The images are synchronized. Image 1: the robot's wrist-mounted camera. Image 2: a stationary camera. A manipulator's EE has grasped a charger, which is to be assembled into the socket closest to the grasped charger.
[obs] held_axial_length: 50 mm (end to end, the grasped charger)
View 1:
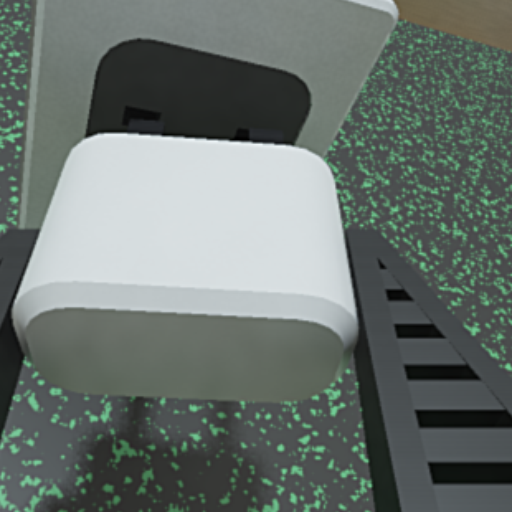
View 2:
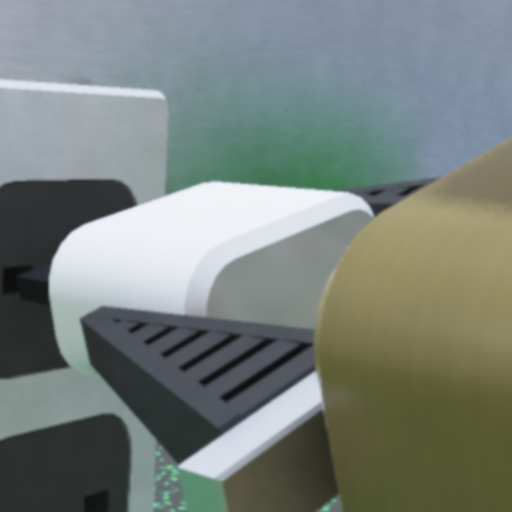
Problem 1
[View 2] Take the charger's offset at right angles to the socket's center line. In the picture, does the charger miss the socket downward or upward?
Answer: It misses upward in the picture.
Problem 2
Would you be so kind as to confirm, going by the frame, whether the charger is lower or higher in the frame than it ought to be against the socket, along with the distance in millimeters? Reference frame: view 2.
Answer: Higher, 2.4 mm
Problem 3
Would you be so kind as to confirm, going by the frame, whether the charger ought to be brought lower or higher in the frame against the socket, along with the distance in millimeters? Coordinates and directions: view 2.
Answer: Lower, 2.4 mm
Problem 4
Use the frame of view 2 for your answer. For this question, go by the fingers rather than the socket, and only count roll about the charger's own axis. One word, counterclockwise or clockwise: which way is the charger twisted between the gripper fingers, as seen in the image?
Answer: clockwise
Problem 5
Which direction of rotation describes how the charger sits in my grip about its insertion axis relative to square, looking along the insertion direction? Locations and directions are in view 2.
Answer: Clockwise
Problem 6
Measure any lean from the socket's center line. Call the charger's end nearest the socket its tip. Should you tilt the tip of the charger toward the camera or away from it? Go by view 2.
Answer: toward
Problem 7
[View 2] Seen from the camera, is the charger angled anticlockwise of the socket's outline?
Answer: Yes
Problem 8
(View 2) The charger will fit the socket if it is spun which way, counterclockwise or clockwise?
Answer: clockwise
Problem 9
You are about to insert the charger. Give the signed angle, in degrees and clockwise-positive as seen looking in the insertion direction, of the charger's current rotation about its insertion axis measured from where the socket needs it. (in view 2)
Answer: -14°
